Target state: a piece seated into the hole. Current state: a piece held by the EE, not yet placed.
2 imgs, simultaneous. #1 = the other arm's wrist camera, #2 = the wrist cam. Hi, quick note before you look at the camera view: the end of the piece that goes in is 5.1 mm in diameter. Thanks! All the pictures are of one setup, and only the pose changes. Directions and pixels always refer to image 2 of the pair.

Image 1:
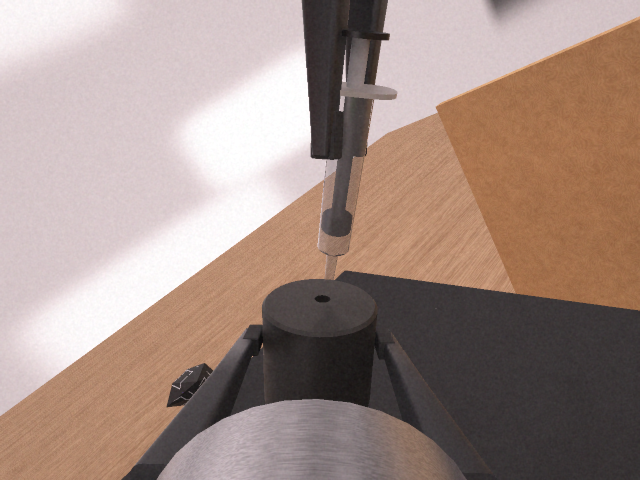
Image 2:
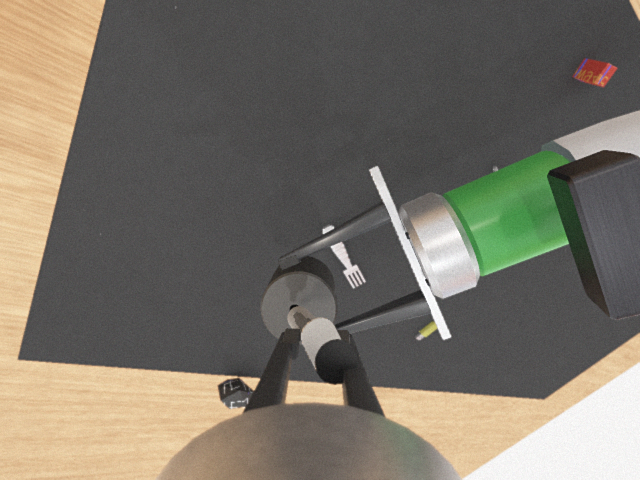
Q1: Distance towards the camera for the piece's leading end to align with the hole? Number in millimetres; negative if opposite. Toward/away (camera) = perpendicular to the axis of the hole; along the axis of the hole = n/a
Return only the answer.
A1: -2.8

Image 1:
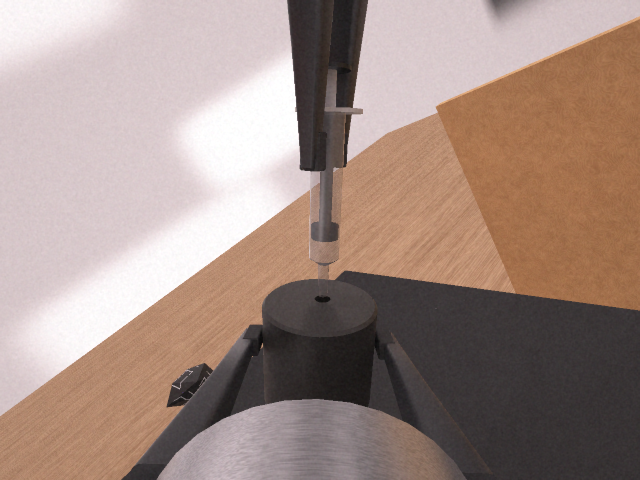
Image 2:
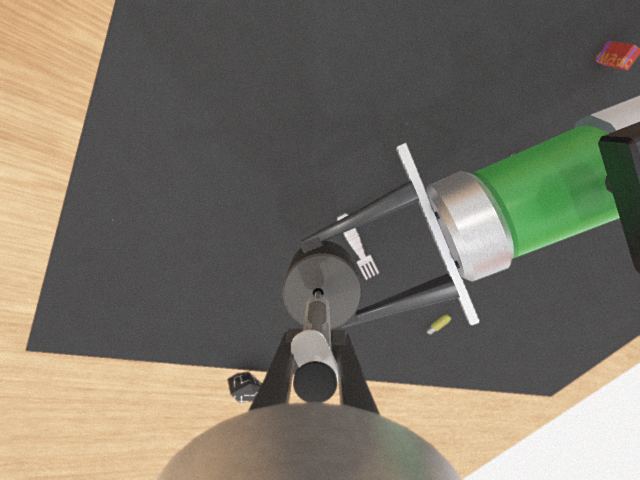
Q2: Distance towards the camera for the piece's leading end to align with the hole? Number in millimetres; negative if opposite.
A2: 0.0

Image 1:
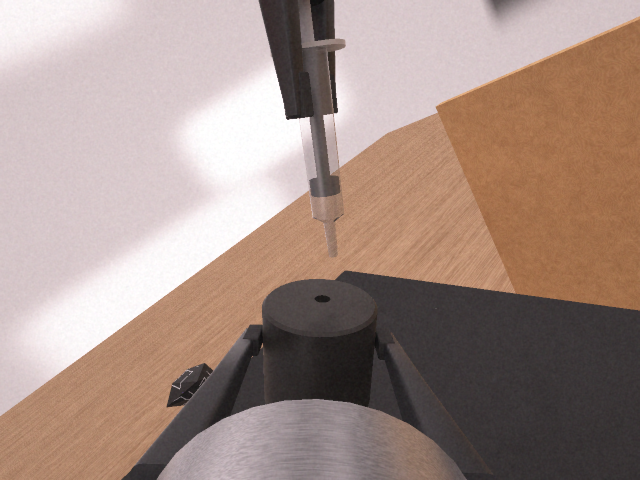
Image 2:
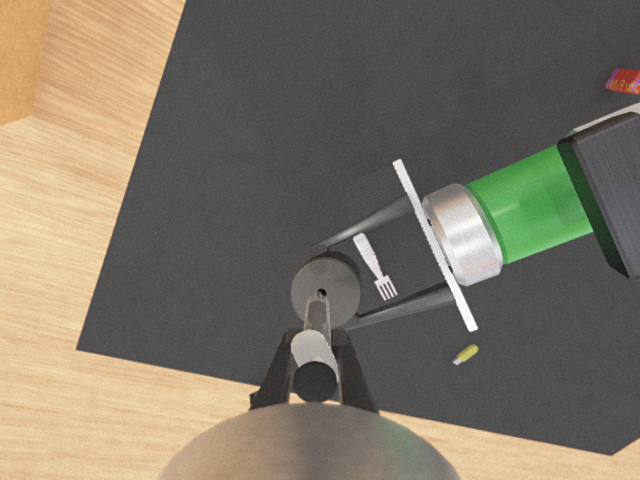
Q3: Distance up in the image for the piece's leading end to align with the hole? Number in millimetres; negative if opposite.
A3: -4.8

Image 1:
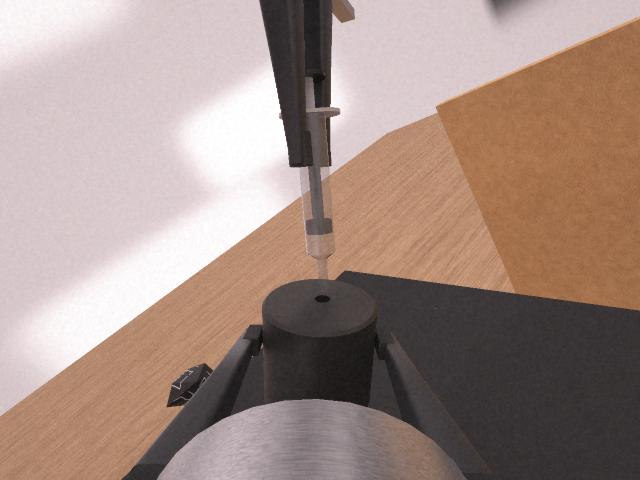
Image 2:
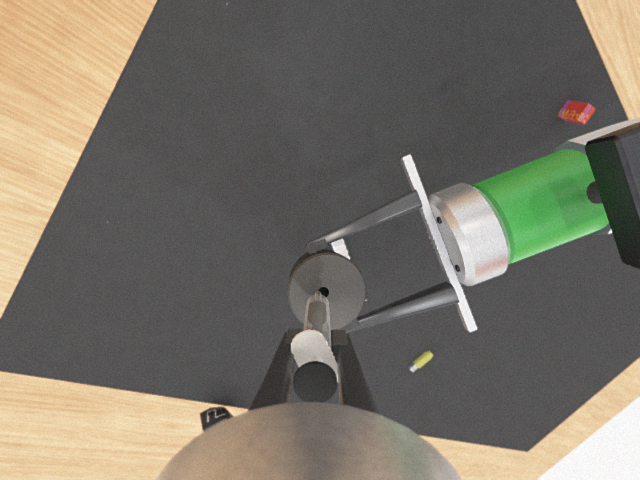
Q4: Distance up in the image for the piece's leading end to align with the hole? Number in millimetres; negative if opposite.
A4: +0.6

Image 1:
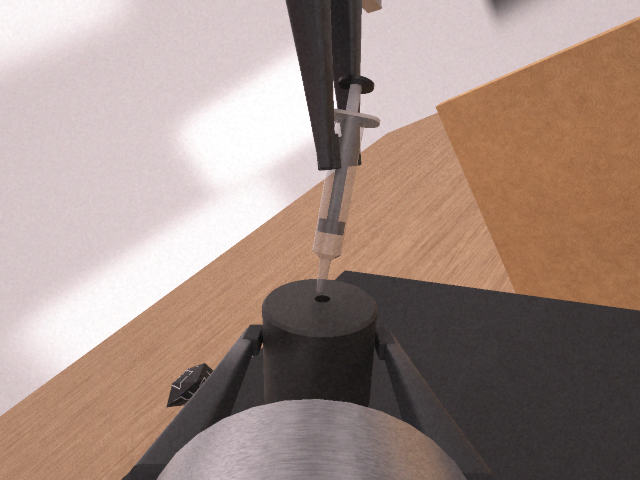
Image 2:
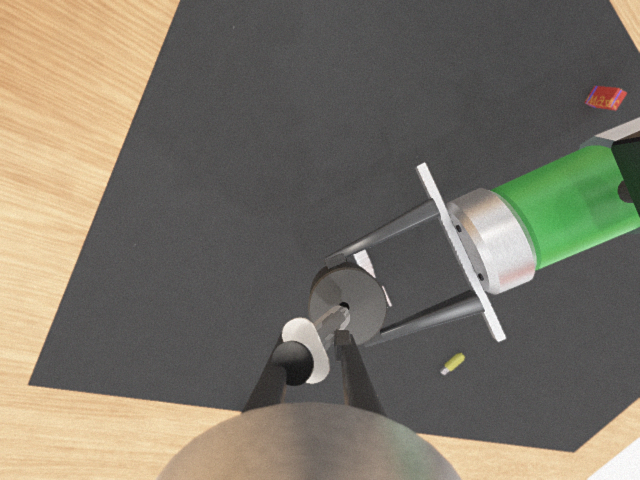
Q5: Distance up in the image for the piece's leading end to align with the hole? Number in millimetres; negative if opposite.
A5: +1.1
